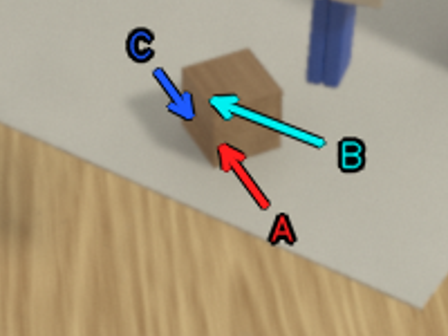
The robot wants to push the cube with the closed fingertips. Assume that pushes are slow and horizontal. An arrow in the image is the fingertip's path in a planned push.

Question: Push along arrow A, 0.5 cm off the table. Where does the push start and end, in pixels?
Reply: From (265, 205) to (223, 148)

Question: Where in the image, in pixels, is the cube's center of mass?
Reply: (231, 107)

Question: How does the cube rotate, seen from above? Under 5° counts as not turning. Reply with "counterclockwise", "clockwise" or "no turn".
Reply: clockwise
